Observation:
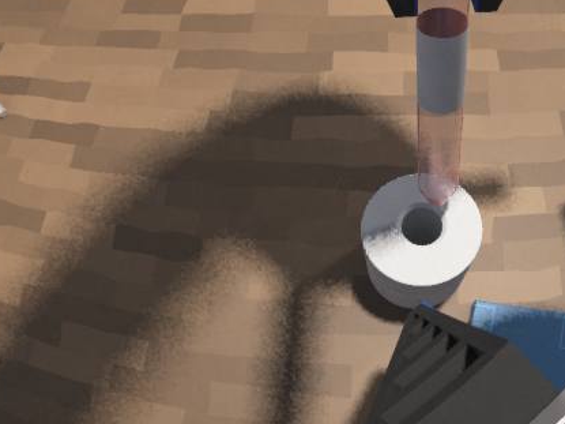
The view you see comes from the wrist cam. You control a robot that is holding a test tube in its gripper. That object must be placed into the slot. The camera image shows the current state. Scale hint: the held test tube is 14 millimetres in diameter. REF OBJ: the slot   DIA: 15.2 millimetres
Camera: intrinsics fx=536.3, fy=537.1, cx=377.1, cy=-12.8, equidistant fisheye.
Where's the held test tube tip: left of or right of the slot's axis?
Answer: right
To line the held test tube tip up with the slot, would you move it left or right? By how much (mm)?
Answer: left, 4.1 mm
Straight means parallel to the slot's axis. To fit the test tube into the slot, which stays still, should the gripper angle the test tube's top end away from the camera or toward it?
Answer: Angle the top end 14 degrees toward the camera.
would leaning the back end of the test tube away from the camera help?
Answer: no
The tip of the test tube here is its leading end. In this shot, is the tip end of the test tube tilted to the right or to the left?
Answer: It's tilted to the right.
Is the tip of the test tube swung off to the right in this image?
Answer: Yes.
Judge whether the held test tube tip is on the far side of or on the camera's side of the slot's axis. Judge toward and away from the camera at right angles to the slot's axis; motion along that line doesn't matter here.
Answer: far side
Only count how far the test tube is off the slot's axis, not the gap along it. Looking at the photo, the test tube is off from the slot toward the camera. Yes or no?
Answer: No
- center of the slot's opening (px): (422, 225)
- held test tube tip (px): (437, 204)
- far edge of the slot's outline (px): (425, 206)
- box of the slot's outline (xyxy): [401, 206, 443, 244]
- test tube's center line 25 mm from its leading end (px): (438, 161)
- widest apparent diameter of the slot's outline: 42 px
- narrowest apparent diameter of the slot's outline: 38 px
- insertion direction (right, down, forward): [0.03, 0.69, 0.72]
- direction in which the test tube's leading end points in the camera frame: [0.06, 0.85, 0.52]
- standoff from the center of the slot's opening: 3.4 mm
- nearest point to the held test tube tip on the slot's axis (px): (422, 222)
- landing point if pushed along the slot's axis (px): (436, 207)
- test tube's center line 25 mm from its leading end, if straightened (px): (442, 177)
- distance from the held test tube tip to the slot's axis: 8.8 mm
